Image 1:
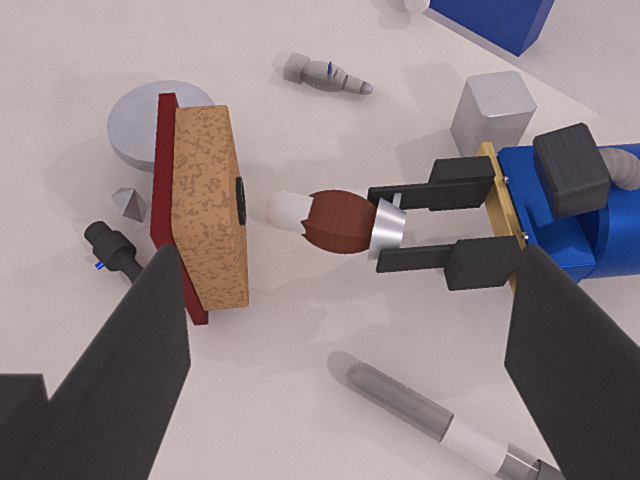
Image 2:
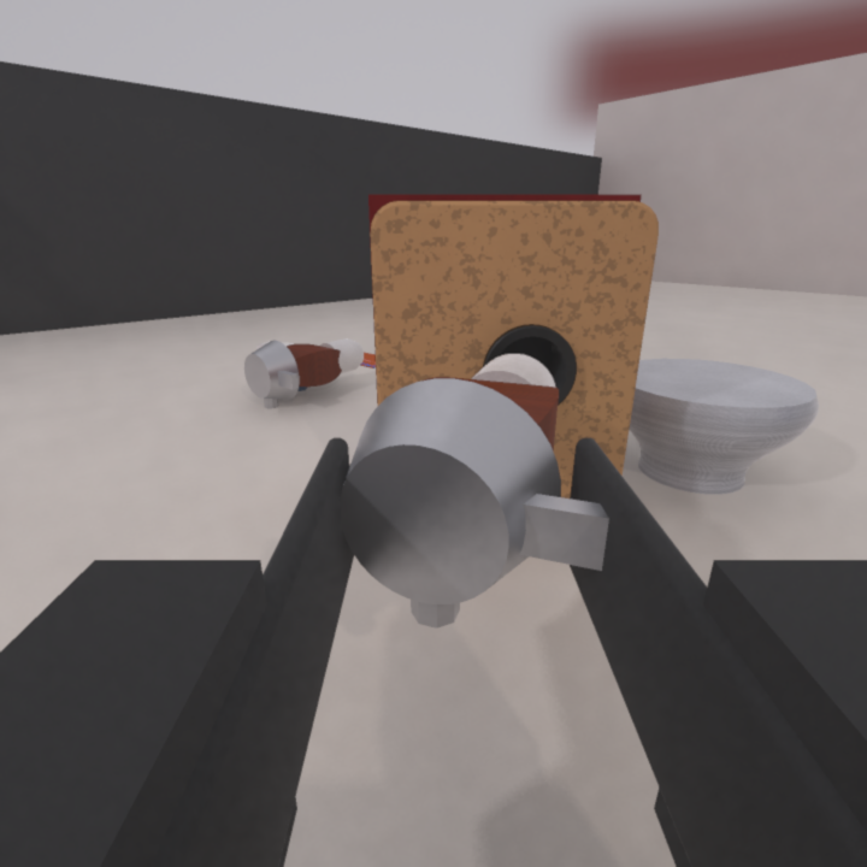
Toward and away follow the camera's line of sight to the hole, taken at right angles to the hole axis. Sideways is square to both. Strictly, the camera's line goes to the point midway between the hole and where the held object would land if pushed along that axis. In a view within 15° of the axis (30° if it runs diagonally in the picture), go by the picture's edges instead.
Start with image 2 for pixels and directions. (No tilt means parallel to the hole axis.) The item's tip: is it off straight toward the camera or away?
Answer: Away, by 11°.
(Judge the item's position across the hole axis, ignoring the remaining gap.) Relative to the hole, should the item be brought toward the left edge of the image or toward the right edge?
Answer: It should be brought toward the right edge.
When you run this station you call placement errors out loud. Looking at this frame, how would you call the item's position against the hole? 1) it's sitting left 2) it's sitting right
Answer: 1
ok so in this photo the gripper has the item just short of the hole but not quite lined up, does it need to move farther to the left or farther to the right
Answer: farther to the right
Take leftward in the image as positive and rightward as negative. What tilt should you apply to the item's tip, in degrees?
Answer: 16°
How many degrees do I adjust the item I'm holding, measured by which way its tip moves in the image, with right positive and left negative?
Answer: -16°
